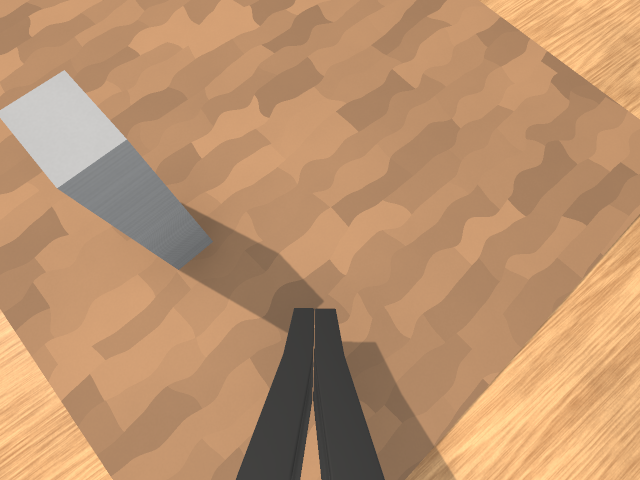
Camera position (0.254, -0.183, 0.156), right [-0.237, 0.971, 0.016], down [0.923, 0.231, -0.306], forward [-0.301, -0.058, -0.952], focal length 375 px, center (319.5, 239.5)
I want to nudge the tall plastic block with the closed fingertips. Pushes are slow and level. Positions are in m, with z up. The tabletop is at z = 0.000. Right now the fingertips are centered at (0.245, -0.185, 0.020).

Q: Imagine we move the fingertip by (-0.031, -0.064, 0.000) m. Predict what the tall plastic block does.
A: It slides, and turns counterclockwise by about 35° (seen from above).

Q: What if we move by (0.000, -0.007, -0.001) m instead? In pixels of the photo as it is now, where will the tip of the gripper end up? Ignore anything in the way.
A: (294, 327)

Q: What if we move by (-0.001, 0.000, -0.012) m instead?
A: (314, 331)
